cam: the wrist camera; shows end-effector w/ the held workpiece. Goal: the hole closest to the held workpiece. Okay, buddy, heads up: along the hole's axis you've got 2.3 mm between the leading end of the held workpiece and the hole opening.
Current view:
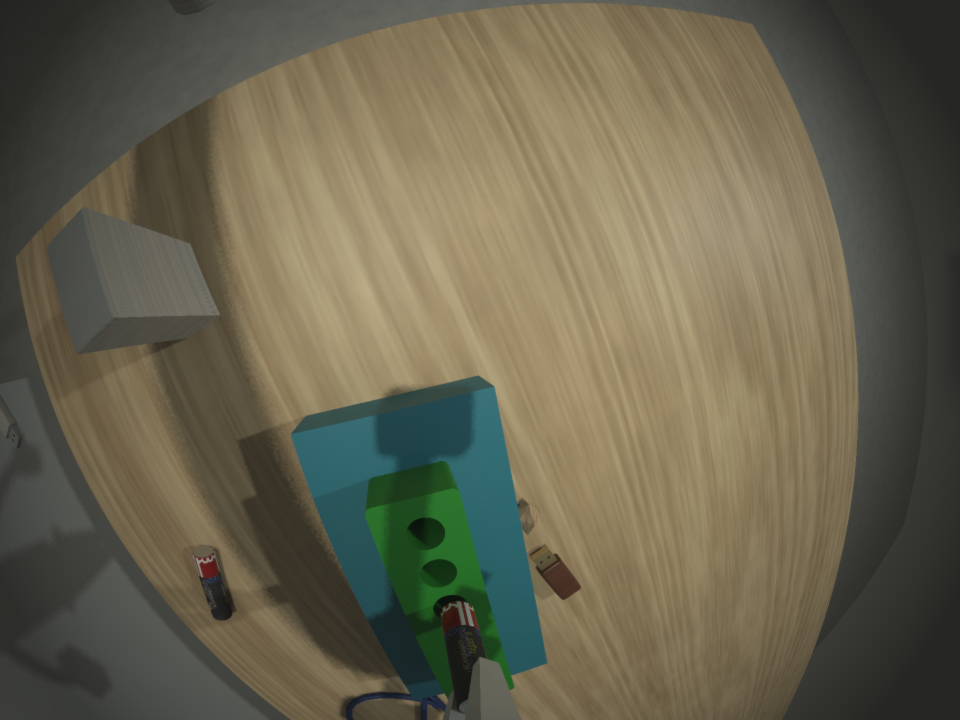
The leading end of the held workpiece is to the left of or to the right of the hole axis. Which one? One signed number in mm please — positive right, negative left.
2.2
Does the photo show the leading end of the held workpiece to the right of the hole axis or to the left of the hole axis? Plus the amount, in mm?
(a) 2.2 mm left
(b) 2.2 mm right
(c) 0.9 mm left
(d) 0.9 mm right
b
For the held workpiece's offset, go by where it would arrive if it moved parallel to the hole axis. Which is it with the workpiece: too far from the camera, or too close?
Too far from the camera, 1.8 mm.
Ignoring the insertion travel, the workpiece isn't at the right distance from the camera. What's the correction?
Bring it closer to the camera.
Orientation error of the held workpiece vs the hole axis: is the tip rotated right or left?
right
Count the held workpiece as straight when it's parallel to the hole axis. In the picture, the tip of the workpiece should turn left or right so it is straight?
left
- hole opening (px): (450, 607)
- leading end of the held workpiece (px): (457, 612)
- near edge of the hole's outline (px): (447, 595)
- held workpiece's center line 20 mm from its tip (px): (464, 645)
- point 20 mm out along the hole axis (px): (459, 639)
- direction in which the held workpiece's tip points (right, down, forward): [-0.19, -0.13, 0.97]
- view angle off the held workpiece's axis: 45 degrees
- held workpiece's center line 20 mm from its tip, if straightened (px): (466, 644)
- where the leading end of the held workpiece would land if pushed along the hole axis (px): (456, 609)
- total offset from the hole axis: 2.8 mm
